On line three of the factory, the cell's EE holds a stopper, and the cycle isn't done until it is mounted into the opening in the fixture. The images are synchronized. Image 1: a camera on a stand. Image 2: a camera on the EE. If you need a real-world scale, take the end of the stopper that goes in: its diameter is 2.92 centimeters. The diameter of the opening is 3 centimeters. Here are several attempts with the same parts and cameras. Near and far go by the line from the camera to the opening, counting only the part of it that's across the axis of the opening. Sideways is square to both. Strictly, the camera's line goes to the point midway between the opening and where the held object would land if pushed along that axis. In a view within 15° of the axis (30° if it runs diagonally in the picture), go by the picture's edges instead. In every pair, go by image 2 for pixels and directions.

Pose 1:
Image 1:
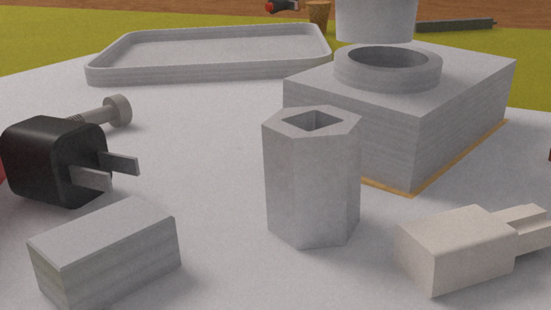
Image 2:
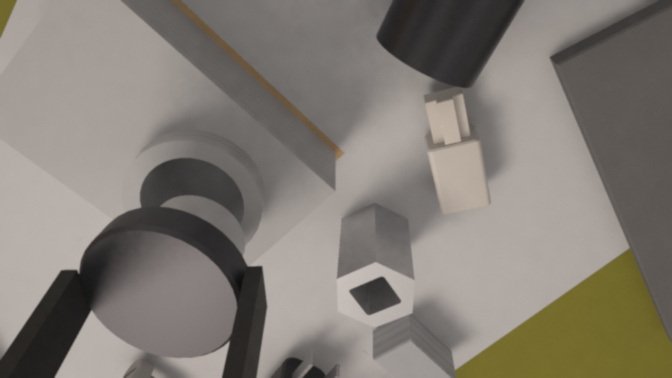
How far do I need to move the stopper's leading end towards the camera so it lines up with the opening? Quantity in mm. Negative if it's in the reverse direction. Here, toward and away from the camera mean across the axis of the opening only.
4.9
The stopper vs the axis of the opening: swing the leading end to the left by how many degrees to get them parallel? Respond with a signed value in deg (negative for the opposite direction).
7
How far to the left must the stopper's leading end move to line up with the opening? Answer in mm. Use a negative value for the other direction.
5.3
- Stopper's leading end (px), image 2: (198, 237)

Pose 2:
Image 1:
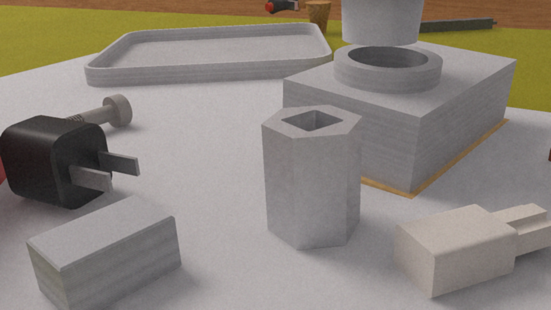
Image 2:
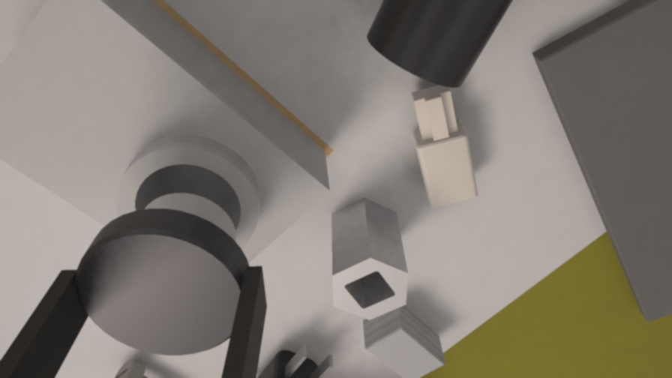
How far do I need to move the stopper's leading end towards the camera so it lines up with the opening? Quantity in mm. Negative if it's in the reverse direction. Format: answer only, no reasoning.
3.6
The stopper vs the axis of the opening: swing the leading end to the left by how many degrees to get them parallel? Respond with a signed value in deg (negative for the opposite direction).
3
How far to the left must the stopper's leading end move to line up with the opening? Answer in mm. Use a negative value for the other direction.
1.7
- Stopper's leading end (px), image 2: (187, 233)

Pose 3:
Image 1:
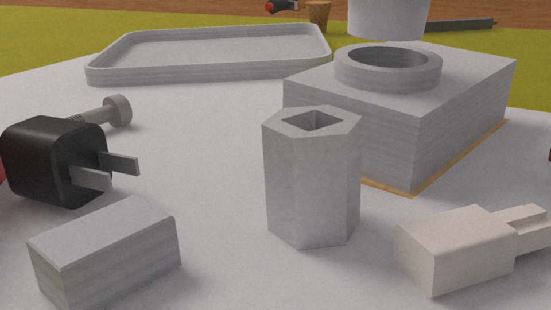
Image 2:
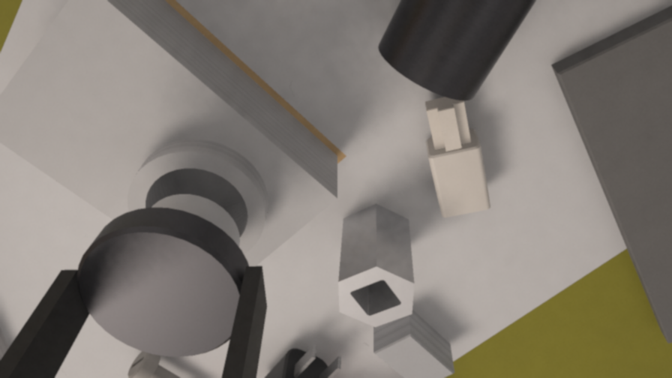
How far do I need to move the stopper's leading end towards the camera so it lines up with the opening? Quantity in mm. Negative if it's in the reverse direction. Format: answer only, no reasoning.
1.9
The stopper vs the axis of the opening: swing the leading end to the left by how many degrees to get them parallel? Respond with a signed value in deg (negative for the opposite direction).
3
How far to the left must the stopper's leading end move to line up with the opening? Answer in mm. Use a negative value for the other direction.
1.2
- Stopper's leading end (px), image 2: (192, 235)

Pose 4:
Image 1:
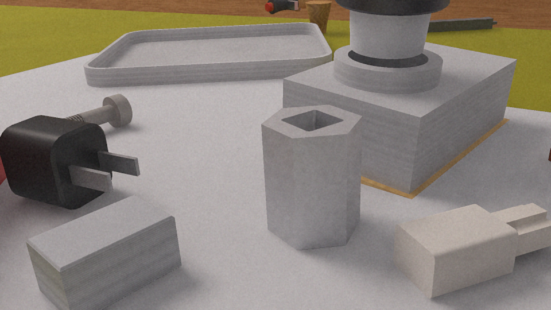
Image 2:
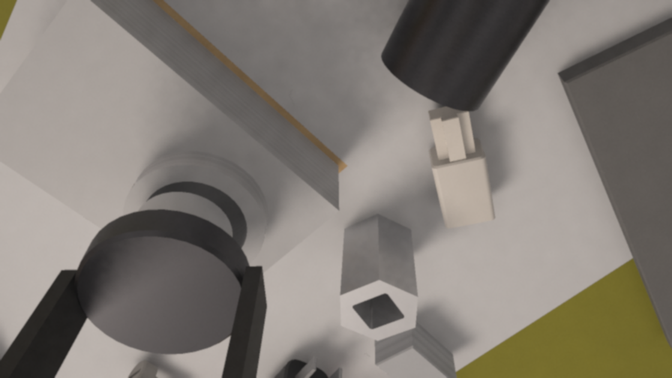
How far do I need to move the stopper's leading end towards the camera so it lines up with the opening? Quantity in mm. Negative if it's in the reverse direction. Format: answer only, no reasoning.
1.2
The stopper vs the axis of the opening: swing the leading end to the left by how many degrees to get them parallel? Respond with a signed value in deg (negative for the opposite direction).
-3
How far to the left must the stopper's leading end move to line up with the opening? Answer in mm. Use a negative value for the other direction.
-2.2
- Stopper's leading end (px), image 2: (183, 232)
